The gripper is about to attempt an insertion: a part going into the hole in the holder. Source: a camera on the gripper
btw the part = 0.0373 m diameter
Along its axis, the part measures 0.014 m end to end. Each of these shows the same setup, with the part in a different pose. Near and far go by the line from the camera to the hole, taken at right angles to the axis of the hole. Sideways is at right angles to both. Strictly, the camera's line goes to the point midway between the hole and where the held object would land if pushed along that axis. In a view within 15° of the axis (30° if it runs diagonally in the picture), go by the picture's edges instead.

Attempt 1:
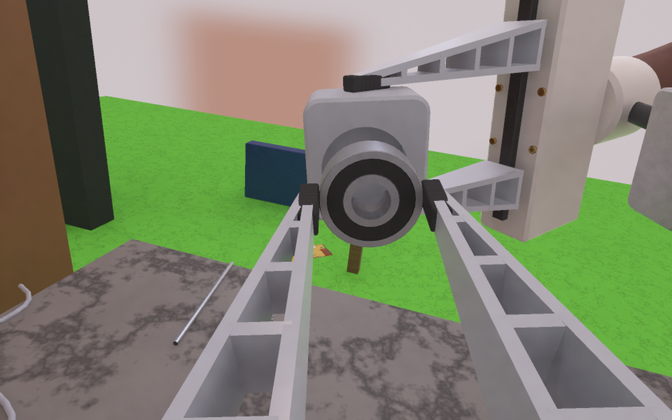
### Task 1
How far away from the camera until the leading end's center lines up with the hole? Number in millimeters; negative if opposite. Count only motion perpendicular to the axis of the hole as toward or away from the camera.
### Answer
0.0
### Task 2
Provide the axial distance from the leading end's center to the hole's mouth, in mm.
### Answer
22.5

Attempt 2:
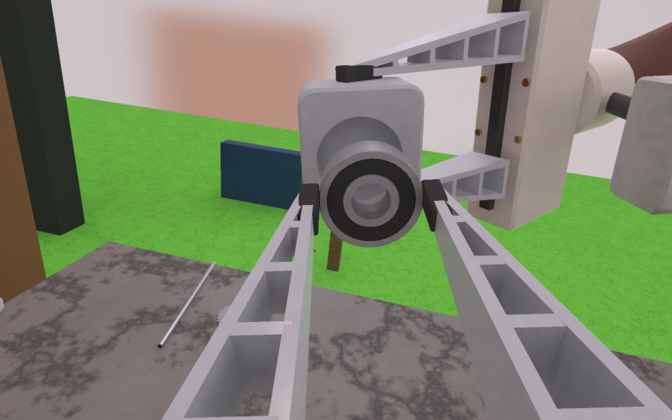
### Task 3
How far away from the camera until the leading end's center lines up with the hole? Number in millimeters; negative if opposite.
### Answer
-4.0
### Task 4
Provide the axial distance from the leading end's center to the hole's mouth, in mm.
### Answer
23.6
